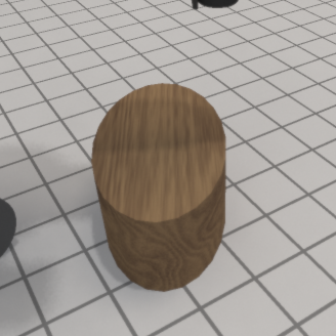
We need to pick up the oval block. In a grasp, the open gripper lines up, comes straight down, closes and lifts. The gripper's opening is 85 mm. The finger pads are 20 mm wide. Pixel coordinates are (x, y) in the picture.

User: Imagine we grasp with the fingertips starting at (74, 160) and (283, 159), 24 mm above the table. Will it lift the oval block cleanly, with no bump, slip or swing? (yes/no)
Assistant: yes
